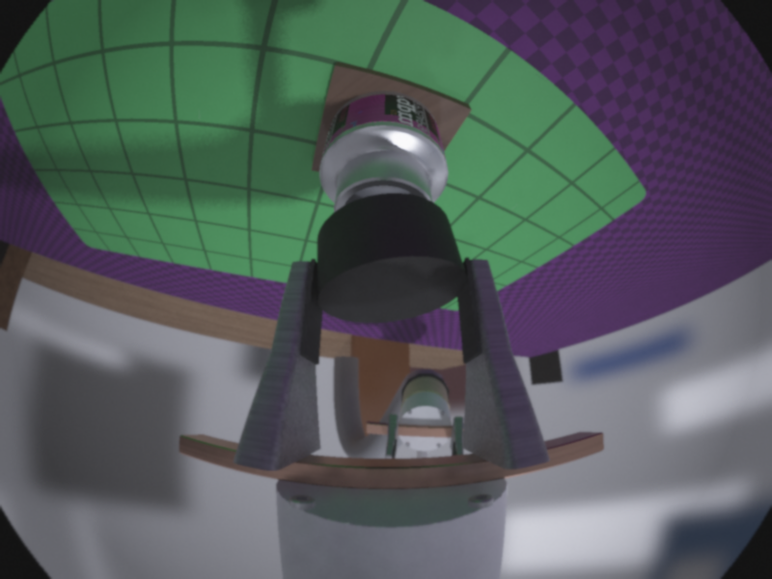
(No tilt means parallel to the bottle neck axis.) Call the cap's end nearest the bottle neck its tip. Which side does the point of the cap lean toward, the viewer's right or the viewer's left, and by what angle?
The viewer's left, 7.7°

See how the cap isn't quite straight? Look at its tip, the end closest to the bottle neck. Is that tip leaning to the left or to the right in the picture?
Left

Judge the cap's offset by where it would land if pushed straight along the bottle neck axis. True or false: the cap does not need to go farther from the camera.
False
